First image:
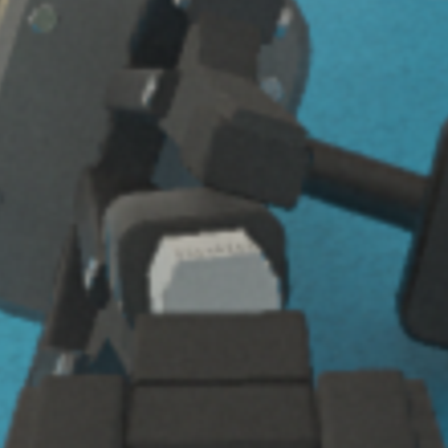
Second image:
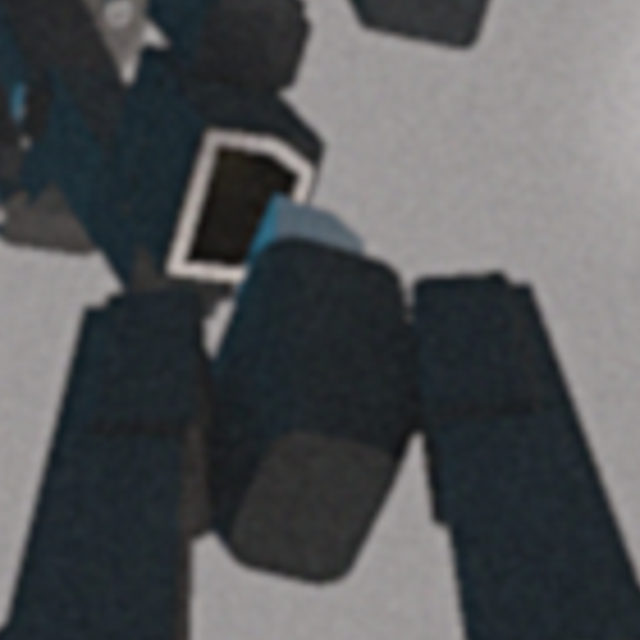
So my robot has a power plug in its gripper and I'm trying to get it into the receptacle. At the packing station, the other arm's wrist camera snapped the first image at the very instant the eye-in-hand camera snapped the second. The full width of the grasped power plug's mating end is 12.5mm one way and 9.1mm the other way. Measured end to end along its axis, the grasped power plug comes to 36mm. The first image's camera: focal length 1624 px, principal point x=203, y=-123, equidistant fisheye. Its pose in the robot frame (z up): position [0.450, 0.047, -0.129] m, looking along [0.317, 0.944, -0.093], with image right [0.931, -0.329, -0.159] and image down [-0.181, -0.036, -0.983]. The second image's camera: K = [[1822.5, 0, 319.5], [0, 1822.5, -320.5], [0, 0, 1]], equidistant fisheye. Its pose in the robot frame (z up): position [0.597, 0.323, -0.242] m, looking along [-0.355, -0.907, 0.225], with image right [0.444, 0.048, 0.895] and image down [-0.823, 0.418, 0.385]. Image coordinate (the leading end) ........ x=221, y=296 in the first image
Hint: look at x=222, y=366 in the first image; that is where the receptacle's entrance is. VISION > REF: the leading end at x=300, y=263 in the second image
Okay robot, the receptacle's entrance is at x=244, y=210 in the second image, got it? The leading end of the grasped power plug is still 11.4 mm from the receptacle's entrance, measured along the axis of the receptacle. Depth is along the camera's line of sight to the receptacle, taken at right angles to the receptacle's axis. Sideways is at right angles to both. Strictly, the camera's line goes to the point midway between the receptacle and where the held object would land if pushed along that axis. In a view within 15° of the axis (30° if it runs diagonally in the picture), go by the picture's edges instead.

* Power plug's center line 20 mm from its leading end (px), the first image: x=194, y=259
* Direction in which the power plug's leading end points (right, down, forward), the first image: [0.14, -0.03, -0.99]
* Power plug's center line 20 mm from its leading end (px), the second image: x=305, y=390
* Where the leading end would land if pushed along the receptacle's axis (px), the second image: x=260, y=211
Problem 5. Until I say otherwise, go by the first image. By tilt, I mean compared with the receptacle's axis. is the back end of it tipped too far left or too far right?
left
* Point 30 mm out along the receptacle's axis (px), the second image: x=358, y=359
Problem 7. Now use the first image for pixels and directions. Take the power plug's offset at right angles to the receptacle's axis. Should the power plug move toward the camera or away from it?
away
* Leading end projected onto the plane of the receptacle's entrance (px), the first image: x=222, y=353
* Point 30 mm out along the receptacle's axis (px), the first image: x=220, y=230
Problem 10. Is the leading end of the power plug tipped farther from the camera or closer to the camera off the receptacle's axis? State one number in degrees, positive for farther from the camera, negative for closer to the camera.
-16.4
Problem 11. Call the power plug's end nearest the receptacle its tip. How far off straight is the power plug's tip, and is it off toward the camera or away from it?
16.4°, toward the camera
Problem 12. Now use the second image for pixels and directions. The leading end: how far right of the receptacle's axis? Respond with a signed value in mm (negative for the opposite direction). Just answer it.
1
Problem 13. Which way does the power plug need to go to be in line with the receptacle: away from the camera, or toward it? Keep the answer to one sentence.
It needs to go toward the camera.
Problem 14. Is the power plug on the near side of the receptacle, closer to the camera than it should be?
No
